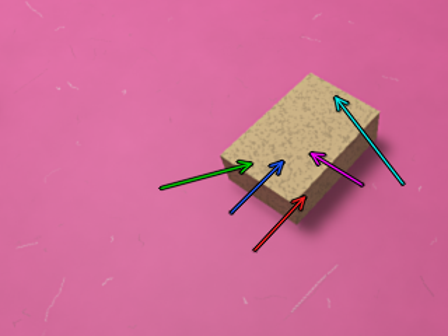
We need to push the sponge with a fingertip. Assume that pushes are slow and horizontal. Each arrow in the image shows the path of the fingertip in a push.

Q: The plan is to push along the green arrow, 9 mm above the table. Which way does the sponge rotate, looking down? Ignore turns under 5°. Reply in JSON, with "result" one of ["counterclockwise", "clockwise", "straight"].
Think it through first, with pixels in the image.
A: The push goes from (161, 188) to (250, 164).
In the image, it goes mostly right.
The center of mass is at (303, 145). Projected to the push's height, it's at (304, 149).
The push's line passes through the center of mass.
Pushing right, through the center of mass, slides it with almost no turn.
Answer: {"result": "straight"}
